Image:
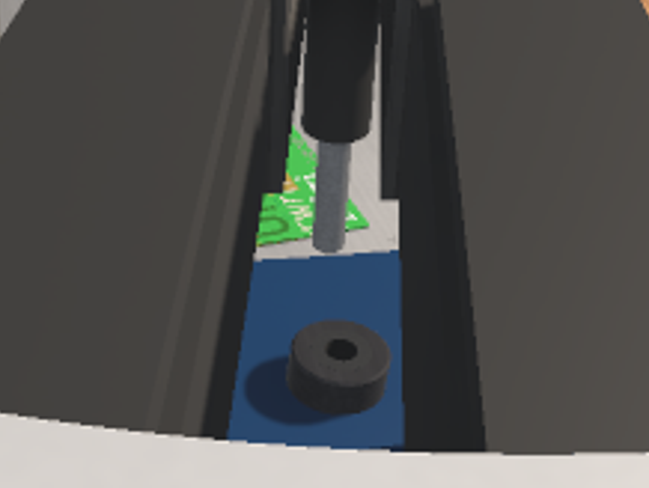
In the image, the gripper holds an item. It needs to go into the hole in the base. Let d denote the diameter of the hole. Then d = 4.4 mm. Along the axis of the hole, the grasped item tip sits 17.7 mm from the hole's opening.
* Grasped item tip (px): [328, 247]
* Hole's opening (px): [341, 350]
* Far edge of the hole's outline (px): [342, 339]
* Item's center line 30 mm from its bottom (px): [341, 34]
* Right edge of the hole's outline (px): [357, 352]
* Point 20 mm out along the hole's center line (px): [360, 232]
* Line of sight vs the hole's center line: 48.1 degrees
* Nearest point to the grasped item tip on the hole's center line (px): [358, 247]
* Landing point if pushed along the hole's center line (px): [312, 350]
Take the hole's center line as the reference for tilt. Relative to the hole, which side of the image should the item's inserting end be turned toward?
Left
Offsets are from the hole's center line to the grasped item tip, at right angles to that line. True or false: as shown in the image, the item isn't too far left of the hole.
False
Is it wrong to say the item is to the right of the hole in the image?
Yes
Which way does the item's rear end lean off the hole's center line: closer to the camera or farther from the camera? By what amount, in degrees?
Closer, 0.7 degrees
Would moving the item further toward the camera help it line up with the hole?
No
